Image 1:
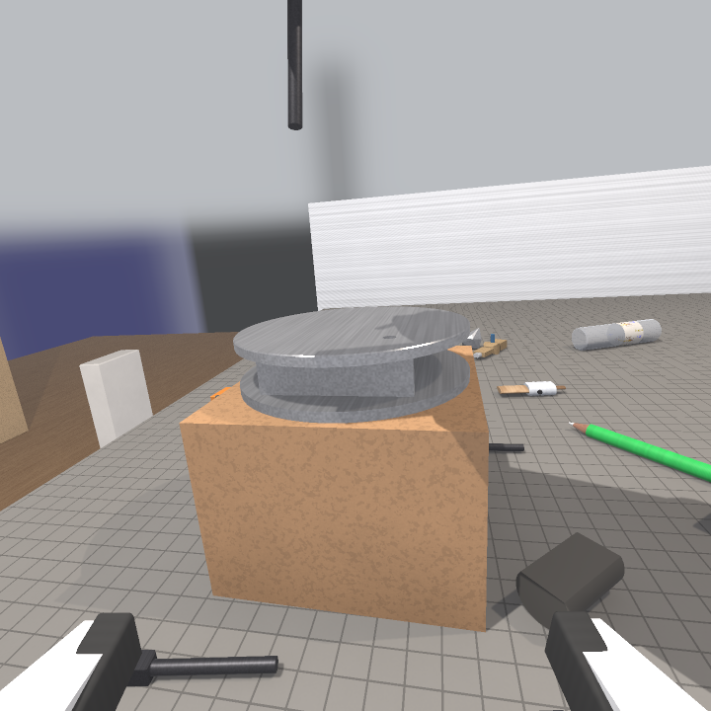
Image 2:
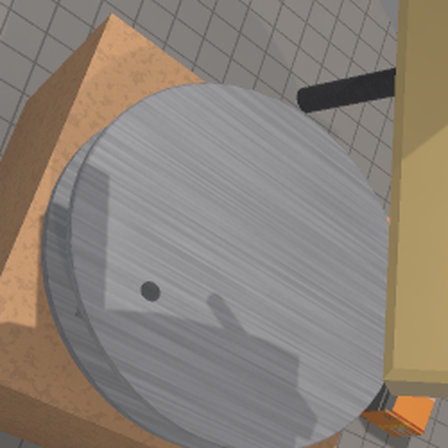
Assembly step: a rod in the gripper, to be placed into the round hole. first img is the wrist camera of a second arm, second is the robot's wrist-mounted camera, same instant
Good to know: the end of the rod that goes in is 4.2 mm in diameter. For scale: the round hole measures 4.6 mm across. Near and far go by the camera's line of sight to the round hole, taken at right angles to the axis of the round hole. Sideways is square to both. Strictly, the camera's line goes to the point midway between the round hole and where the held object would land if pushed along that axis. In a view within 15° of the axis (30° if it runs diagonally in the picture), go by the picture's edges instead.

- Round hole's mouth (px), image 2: [150, 291]
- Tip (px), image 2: [305, 100]
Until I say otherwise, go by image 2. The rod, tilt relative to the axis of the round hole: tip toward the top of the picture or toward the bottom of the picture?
Up
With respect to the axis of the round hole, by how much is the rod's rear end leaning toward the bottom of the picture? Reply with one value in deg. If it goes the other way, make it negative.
11
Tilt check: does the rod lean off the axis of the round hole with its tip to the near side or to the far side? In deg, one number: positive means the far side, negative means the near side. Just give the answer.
-6
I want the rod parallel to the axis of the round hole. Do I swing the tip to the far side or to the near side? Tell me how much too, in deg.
6° to the far side
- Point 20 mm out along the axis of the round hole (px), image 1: [386, 276]
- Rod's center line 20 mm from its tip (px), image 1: [294, 55]
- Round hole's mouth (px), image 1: [389, 337]
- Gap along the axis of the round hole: 64.4 mm
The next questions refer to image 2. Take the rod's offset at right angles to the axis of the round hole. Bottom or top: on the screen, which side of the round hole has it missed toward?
top
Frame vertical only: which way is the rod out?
Toward the top
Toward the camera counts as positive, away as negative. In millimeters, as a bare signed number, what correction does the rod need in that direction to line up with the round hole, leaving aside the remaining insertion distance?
15.7
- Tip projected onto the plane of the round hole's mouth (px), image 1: [316, 343]
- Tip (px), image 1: [295, 126]
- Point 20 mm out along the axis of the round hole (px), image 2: [187, 276]
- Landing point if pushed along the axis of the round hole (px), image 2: [159, 187]
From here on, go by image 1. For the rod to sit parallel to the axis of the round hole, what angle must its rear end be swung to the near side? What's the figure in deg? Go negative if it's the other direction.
12
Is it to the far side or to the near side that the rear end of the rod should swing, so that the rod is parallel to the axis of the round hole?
Near side
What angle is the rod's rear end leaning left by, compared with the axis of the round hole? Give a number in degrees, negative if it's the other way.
-4
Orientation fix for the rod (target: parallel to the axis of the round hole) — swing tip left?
No
